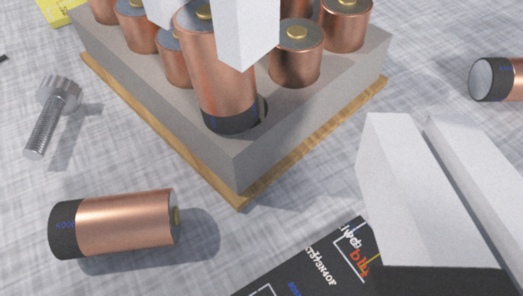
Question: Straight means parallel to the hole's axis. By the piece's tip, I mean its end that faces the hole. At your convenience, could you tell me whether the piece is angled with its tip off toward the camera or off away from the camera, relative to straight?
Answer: Toward
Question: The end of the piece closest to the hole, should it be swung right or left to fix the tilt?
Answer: It should be swung left.
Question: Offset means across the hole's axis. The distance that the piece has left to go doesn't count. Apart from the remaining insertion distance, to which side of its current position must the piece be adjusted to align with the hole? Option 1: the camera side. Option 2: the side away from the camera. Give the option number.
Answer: 2
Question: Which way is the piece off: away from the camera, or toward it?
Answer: toward
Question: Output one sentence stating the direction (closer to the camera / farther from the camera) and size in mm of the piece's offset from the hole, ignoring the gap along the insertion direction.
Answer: The piece is 4.1 mm closer to the camera.
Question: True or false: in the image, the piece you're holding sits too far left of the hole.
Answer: True
